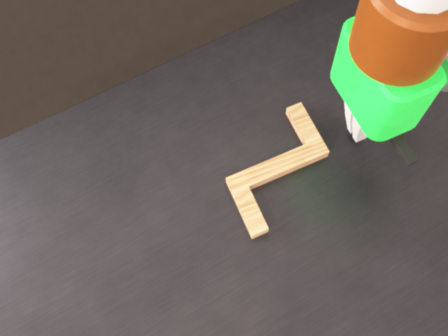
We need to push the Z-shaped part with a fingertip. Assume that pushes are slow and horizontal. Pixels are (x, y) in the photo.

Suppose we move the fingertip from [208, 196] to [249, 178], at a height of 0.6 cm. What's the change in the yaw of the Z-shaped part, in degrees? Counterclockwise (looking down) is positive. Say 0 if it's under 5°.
0
